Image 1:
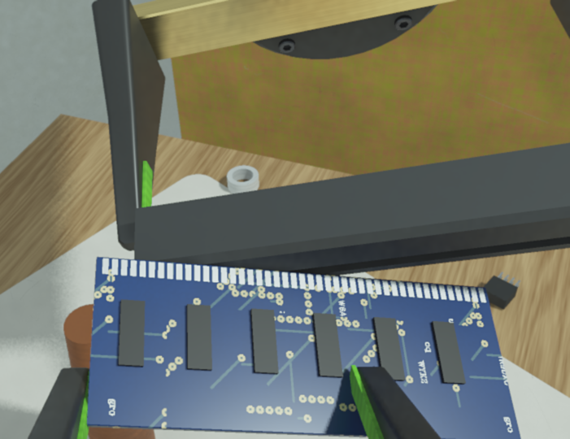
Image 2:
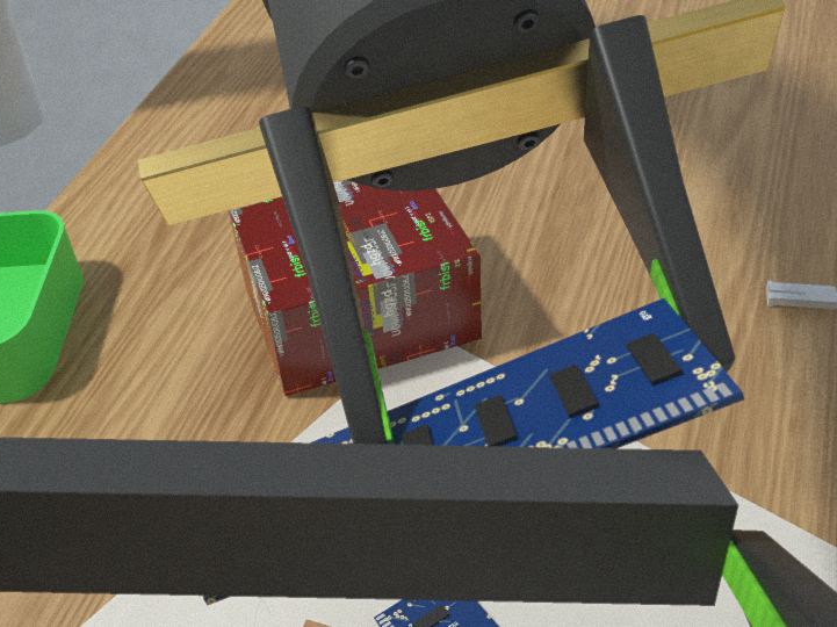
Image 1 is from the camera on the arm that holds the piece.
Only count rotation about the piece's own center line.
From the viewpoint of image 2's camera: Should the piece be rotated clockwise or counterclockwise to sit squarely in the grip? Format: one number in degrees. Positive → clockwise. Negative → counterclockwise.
11
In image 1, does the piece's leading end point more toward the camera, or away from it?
Away
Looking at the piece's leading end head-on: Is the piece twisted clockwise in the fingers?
No
